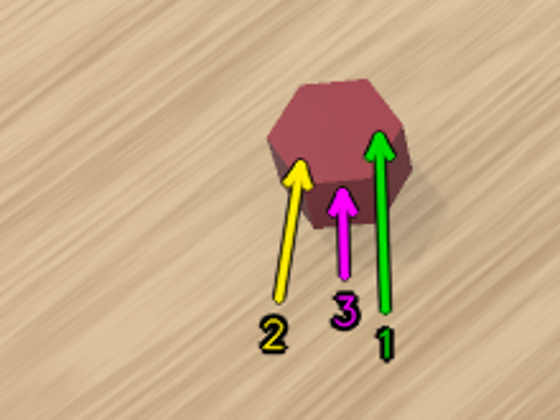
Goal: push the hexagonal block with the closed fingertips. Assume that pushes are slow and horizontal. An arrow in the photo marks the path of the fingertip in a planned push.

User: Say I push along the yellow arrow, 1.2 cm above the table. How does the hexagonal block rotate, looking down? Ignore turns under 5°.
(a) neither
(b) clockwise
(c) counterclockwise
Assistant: b
